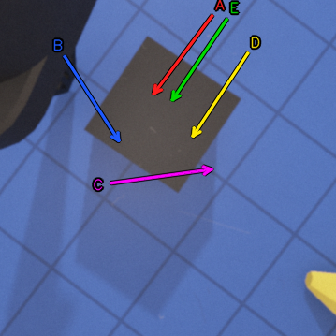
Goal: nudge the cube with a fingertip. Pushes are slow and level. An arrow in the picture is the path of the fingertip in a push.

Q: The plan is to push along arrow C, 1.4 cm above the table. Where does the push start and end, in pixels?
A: From (111, 183) to (211, 169)

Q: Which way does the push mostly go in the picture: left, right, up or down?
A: right

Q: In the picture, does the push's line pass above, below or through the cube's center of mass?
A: Below it

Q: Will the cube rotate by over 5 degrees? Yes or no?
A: Yes
